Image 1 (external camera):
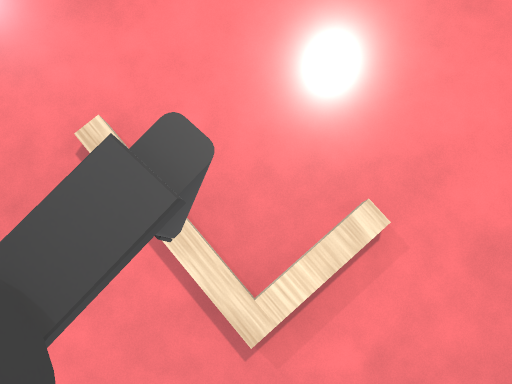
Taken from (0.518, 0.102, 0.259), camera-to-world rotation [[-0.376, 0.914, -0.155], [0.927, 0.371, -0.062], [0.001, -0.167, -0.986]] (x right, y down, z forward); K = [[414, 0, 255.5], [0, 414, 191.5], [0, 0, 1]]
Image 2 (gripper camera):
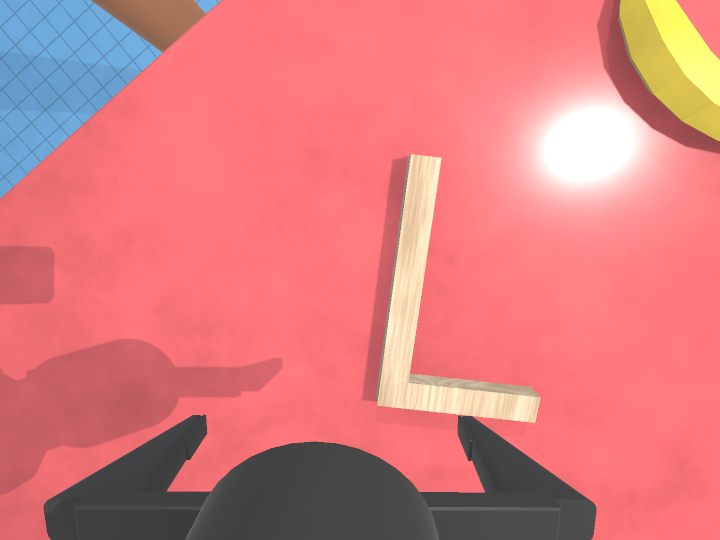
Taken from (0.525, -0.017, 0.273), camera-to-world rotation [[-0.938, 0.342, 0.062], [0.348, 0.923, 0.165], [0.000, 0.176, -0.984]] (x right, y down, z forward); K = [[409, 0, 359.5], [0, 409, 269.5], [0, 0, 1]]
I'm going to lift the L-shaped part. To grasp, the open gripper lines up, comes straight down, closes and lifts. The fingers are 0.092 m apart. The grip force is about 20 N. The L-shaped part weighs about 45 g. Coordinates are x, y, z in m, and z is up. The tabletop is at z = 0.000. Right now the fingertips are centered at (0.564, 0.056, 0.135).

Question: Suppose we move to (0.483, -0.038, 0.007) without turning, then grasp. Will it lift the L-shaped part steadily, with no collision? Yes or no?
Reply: No
